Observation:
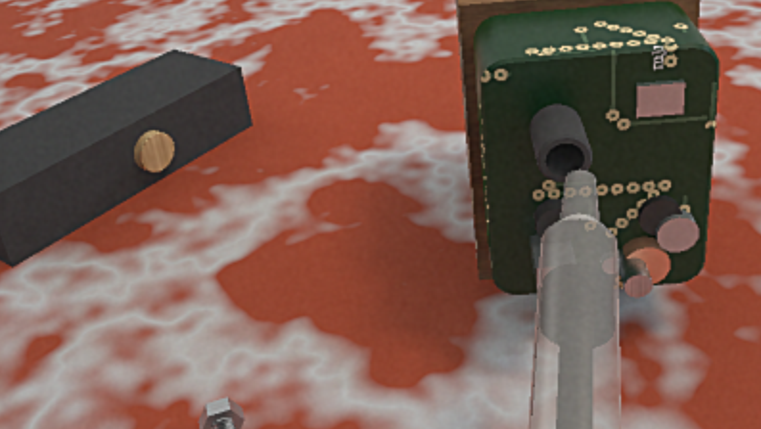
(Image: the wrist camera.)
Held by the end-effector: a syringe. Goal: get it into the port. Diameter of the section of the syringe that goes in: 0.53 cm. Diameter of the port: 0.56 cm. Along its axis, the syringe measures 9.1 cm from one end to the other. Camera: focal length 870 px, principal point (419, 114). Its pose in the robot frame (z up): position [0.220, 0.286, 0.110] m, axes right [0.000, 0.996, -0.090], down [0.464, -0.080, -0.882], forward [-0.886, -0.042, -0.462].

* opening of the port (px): (565, 159)
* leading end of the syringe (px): (580, 180)
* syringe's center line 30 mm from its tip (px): (576, 364)
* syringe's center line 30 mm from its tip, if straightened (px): (625, 326)
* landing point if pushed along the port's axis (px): (573, 159)

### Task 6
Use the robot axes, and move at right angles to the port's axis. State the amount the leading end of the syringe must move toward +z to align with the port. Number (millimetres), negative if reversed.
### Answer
0.0

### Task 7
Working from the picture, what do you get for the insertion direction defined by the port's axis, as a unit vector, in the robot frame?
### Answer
[-1.00, 0.00, 0.00]

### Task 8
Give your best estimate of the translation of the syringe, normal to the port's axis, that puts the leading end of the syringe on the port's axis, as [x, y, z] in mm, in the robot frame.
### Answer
[0.0, -1.3, 0.0]

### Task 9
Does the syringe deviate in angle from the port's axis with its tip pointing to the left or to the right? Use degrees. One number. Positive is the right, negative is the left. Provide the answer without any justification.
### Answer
13

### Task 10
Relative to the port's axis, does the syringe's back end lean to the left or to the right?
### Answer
left

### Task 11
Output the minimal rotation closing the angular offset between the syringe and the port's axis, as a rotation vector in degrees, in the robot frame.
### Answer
[0, -12, 10]

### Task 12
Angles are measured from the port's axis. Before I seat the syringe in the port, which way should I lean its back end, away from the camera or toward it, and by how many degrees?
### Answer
Toward the camera, by 9 degrees.

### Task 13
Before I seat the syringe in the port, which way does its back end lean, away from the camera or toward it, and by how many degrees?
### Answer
Away from the camera, by 9 degrees.
